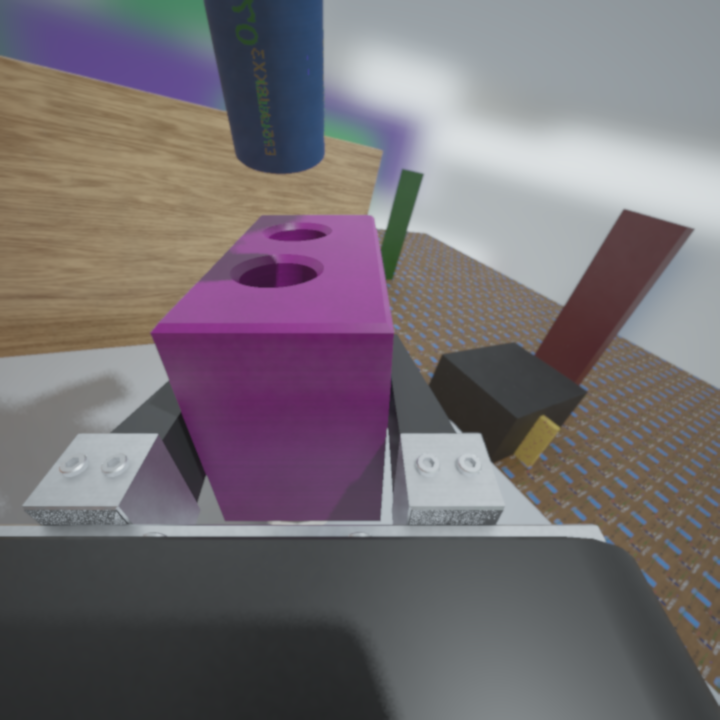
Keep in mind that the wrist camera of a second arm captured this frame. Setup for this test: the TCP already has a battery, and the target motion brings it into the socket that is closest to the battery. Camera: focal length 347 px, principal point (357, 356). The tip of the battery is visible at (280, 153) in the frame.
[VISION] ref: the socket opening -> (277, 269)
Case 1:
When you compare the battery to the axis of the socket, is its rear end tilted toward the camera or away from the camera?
toward
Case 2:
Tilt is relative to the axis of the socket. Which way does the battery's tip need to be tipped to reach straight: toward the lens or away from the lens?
Toward the lens, by 20°.
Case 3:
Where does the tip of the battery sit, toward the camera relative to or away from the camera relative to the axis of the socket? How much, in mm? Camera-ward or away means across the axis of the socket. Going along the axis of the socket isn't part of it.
toward, 5.8 mm
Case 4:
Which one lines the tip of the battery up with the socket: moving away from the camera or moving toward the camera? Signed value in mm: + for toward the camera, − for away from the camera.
-5.8
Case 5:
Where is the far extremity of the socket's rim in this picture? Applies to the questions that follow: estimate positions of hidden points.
(276, 256)
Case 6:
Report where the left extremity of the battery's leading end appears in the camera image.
(235, 154)
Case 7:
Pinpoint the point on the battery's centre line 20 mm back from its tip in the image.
(267, 22)
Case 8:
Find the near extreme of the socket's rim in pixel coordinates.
(278, 284)
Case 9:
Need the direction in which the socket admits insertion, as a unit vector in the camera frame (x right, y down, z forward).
[0.00, 0.82, 0.57]
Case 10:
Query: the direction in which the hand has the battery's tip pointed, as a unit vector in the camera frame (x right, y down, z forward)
[-0.07, 0.58, 0.81]
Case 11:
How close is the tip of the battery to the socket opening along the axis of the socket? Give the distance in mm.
26.9 mm
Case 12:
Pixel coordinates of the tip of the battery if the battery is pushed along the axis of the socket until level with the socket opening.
(294, 276)
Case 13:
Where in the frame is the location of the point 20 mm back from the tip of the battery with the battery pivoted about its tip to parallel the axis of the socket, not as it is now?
(266, 21)
